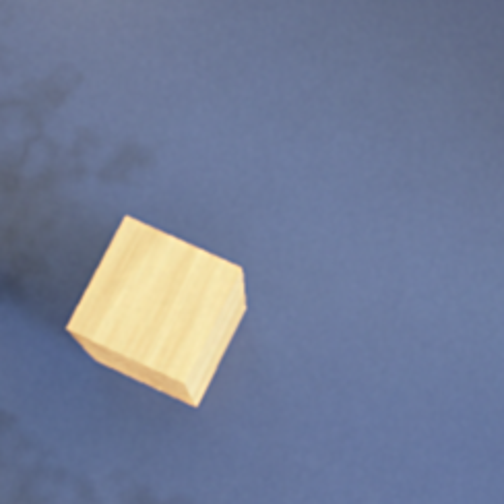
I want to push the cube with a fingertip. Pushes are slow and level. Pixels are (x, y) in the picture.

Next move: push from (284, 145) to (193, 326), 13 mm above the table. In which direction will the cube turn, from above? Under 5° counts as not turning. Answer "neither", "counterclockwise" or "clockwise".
clockwise
